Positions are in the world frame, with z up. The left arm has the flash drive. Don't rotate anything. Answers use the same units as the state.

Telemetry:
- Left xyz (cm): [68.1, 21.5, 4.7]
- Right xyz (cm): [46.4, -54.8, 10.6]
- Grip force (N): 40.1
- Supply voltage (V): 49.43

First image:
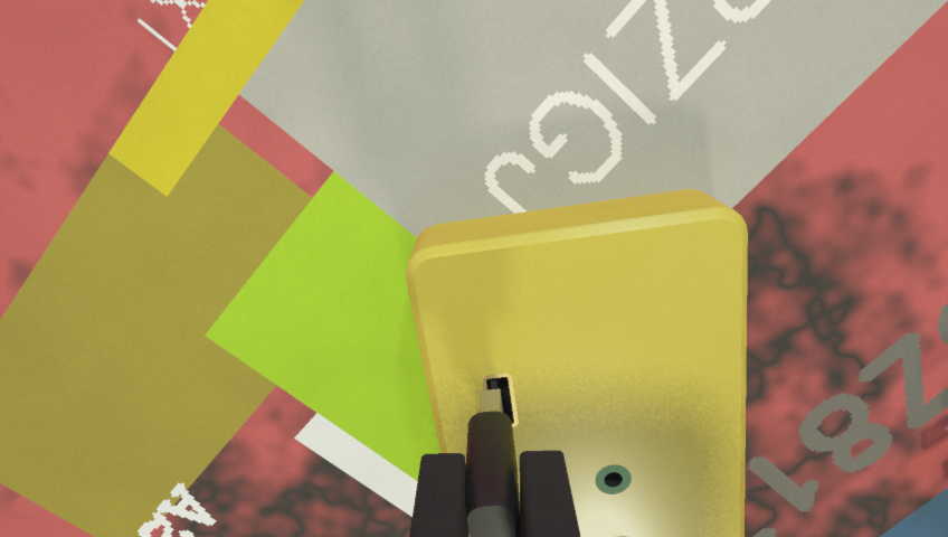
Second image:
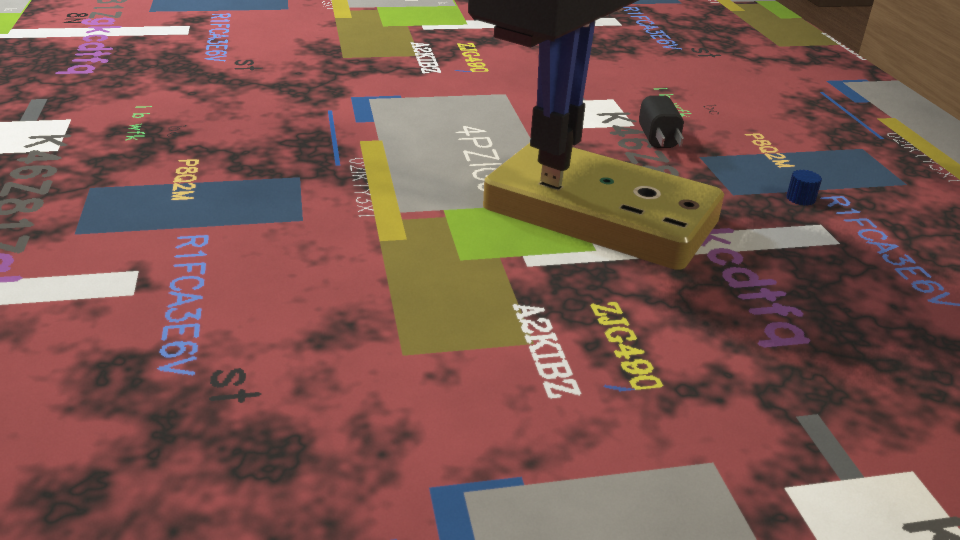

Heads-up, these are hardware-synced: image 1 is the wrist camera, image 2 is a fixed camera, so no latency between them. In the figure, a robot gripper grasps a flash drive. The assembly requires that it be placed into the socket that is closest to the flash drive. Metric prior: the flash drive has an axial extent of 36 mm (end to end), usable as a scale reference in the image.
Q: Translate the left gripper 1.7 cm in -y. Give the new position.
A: [68.1, 19.8, 4.7]
